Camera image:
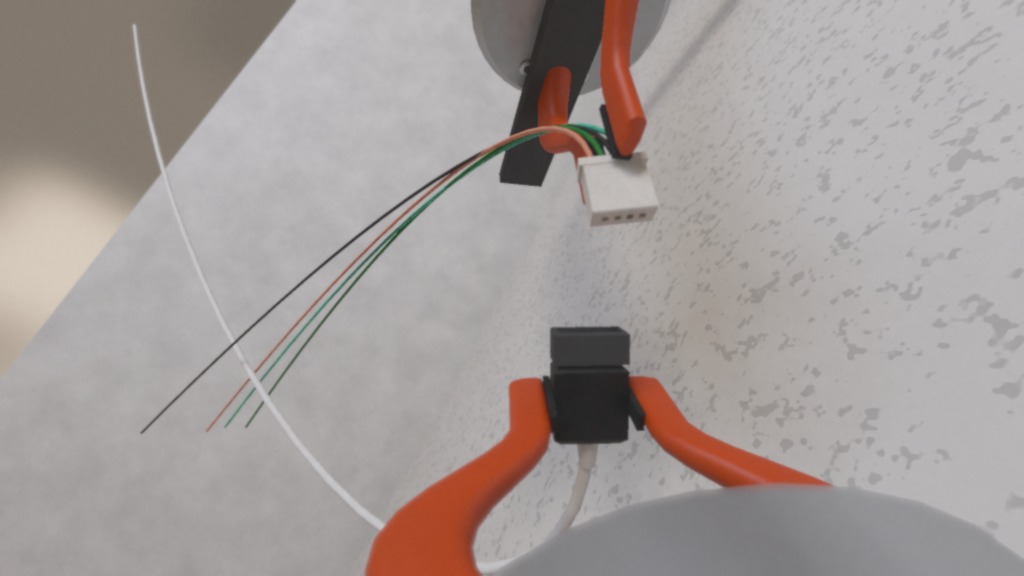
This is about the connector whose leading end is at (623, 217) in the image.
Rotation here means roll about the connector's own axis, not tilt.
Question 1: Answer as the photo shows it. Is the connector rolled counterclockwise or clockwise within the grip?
counterclockwise
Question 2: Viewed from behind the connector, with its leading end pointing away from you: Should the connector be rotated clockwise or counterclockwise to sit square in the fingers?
counterclockwise
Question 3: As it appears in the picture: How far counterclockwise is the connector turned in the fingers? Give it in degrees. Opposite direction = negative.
16
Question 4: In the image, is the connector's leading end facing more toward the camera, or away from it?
toward
